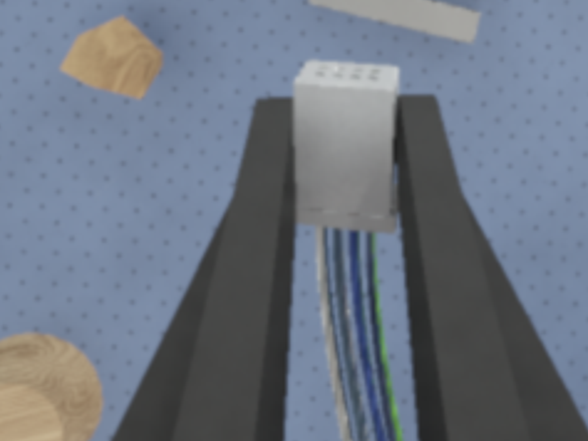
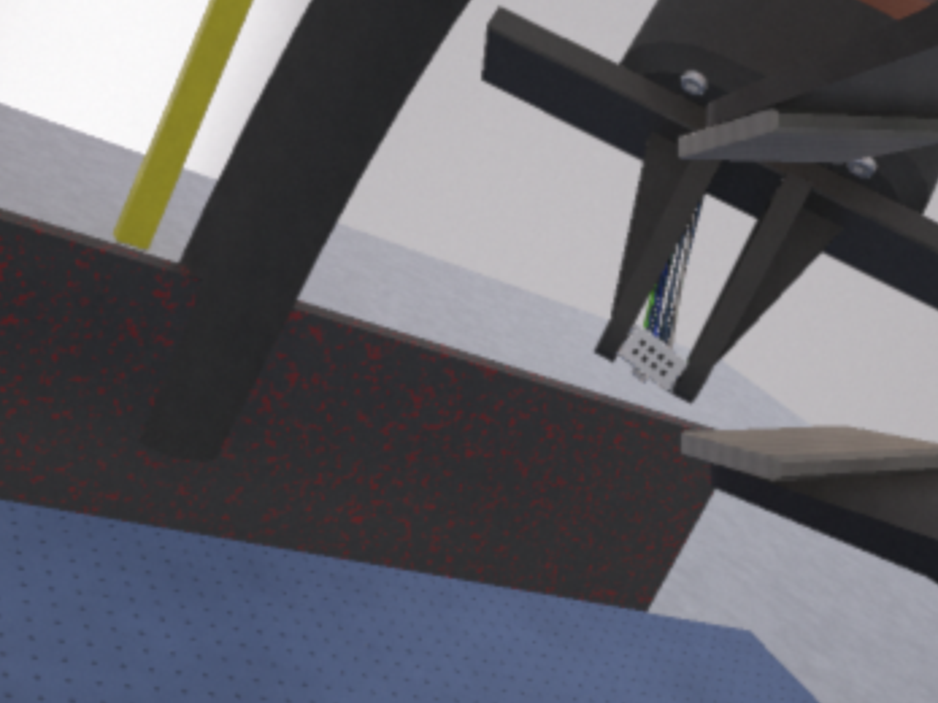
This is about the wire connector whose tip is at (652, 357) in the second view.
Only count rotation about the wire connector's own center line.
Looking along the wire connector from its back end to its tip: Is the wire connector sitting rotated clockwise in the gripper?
no
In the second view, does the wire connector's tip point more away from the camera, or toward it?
toward
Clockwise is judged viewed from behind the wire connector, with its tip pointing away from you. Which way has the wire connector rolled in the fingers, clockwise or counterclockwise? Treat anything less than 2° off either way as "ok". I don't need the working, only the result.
counterclockwise
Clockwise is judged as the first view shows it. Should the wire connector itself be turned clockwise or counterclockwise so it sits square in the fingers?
counterclockwise
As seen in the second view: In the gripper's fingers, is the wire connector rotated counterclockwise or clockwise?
clockwise
